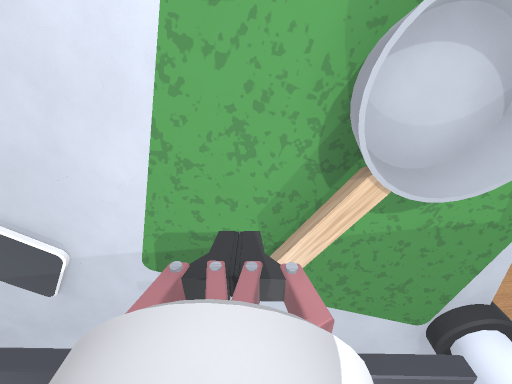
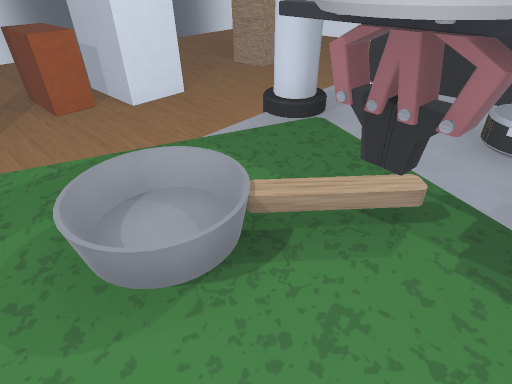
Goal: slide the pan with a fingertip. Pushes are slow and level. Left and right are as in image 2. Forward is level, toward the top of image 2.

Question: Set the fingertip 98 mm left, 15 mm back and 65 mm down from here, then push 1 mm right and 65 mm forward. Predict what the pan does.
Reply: It slides, and turns counterclockwise by about 15° (seen from above).
